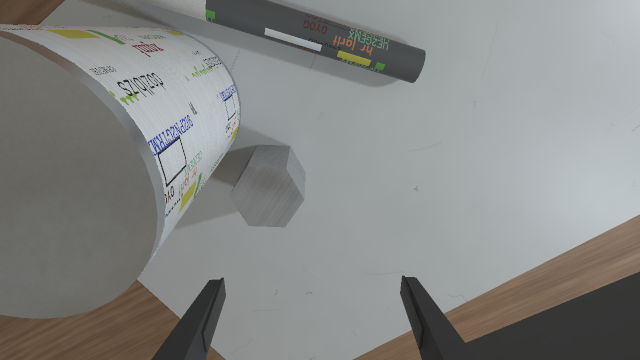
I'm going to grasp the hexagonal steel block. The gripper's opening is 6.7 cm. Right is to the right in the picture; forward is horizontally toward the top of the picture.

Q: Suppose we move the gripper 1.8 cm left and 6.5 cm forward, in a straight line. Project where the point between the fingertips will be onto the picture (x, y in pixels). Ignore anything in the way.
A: [255, 117]

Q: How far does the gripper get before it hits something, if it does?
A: About 2.1 cm

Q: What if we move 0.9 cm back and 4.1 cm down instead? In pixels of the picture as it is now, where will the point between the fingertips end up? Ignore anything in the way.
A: [313, 245]

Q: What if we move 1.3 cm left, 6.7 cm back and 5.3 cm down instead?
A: [291, 317]

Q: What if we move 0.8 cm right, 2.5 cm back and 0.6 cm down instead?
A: [331, 324]

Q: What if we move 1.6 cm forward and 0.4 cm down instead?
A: [313, 243]
